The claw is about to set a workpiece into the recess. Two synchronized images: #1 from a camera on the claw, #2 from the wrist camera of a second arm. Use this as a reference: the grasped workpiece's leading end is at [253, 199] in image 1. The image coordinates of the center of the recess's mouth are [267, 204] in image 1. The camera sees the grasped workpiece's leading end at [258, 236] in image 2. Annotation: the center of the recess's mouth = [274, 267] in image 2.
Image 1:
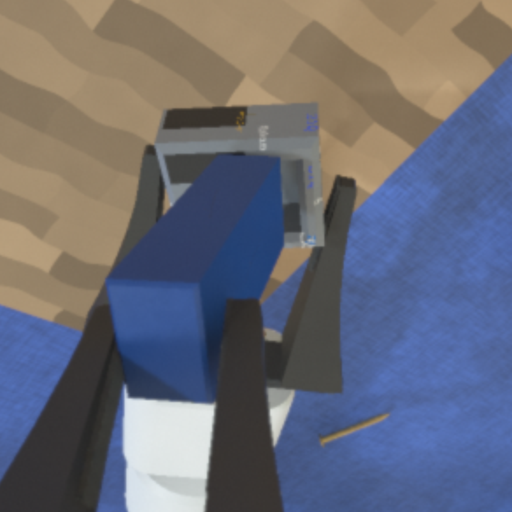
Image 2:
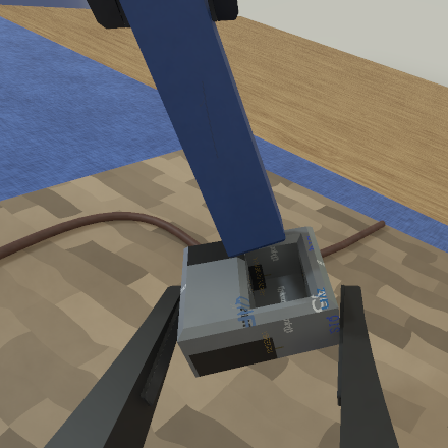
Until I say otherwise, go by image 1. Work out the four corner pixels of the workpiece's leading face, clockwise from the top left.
[222, 156], [277, 158], [282, 241], [229, 238]

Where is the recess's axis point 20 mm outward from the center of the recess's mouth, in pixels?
[264, 255]

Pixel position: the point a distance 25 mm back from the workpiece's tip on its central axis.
[227, 240]

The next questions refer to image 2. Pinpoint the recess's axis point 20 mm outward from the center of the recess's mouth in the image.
[262, 209]

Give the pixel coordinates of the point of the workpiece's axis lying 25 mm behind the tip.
[225, 149]

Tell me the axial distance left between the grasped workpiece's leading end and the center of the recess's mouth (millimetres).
6.8

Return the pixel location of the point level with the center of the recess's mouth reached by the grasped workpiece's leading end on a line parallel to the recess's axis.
[262, 254]

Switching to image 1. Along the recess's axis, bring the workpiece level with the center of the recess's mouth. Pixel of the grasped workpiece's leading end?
[254, 183]

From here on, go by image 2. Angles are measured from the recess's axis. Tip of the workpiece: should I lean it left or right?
Left.

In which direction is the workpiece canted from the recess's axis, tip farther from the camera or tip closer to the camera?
closer

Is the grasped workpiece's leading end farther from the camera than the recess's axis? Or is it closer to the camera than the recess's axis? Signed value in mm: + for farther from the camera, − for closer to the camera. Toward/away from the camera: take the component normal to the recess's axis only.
7.3

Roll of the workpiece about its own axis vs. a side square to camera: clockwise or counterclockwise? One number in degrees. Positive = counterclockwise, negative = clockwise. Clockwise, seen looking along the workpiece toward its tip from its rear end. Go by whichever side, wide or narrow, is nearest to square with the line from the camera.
-6
